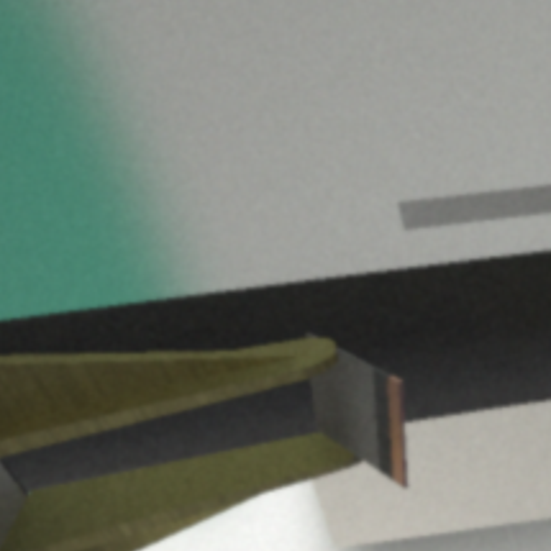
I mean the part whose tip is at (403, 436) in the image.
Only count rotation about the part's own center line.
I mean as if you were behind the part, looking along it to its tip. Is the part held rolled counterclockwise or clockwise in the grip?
Counterclockwise
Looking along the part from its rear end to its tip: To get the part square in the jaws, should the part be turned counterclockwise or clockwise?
Clockwise
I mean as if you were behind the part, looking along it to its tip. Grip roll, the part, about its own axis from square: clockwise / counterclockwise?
Counterclockwise
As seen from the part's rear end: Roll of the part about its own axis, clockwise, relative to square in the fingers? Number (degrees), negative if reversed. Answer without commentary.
-17
